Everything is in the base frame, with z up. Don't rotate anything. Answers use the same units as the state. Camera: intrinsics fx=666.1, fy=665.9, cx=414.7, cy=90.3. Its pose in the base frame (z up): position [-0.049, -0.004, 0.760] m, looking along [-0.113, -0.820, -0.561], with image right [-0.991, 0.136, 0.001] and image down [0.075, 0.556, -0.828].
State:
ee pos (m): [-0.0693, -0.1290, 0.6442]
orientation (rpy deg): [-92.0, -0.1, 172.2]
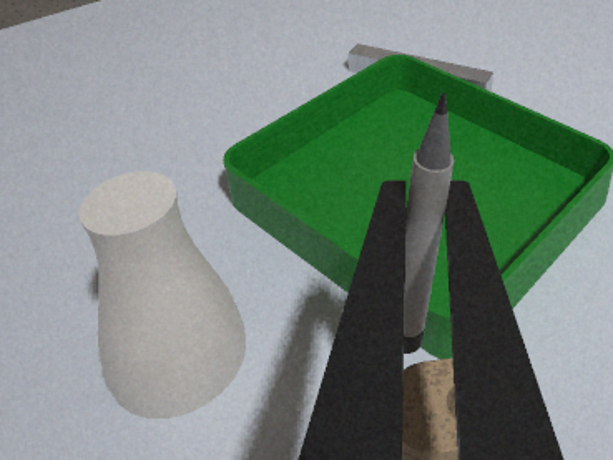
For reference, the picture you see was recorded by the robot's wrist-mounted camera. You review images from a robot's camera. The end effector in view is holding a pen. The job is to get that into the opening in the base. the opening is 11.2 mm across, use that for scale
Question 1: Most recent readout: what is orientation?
[-92.0, -0.1, 172.2]
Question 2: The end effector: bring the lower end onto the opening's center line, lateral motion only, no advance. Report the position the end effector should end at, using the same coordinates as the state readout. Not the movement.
[-0.0838, -0.1107, 0.6442]
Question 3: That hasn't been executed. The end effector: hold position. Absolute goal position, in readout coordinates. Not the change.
[-0.0693, -0.1290, 0.6442]
